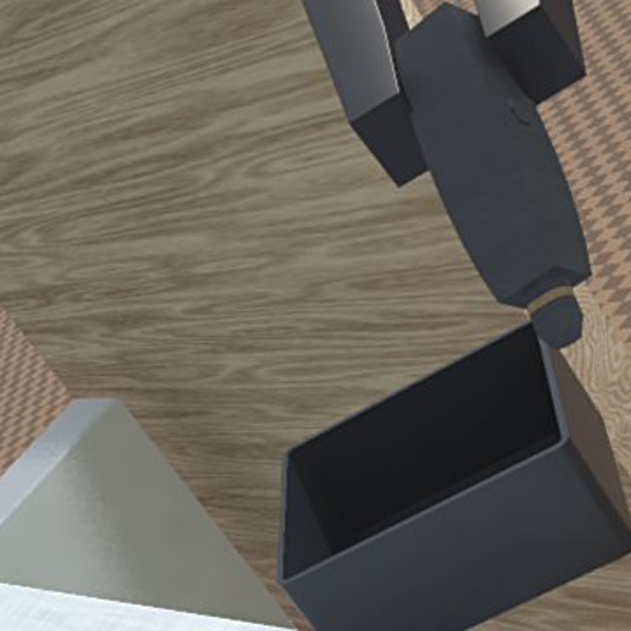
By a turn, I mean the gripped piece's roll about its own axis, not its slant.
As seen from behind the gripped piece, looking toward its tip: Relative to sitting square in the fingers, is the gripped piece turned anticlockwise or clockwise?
Clockwise
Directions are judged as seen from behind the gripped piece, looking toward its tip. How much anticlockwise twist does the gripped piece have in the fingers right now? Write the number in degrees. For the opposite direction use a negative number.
-15
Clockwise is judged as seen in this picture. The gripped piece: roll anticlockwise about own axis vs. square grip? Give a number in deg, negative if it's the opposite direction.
15
